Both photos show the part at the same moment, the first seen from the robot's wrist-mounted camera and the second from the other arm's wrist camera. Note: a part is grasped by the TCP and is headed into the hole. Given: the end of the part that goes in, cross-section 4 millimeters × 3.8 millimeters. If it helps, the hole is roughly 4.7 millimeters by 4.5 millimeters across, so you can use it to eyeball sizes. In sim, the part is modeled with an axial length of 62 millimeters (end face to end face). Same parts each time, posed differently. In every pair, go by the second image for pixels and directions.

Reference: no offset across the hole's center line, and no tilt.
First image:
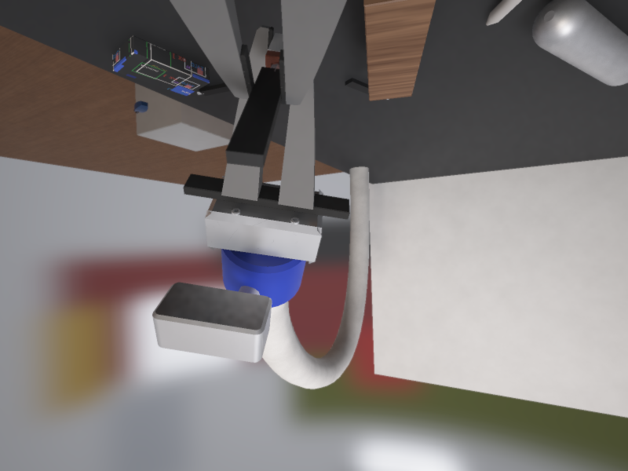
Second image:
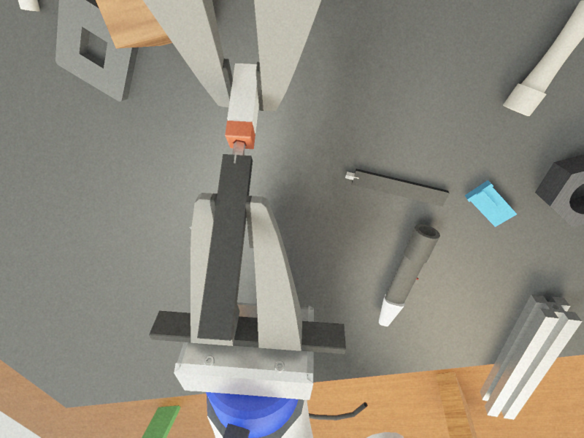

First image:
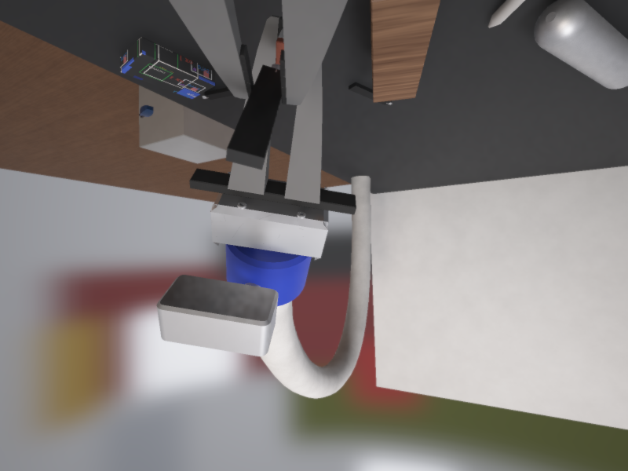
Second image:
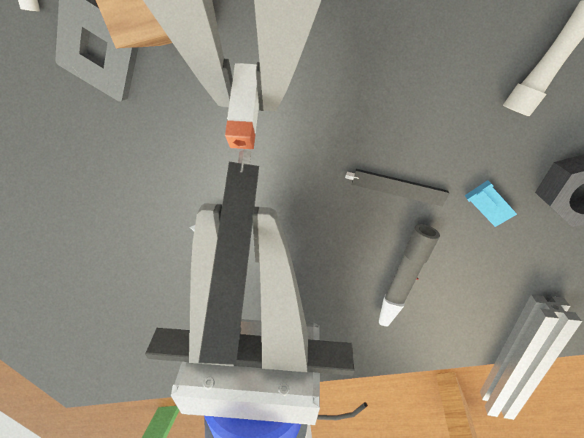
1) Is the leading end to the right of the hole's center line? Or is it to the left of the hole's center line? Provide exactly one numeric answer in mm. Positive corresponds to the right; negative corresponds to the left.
2.3
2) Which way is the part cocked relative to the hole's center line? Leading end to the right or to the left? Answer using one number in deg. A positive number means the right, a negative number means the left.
1
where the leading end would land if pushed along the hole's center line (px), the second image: (247, 137)
